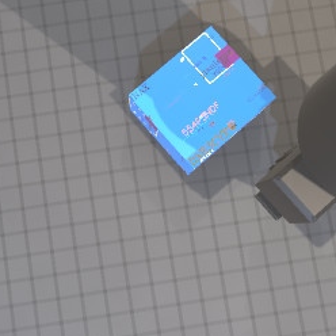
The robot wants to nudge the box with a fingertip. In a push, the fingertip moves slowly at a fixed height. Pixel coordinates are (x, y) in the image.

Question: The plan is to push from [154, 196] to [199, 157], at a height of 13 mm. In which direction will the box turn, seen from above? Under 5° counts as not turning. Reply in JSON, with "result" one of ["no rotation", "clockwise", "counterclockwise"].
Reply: {"result": "counterclockwise"}
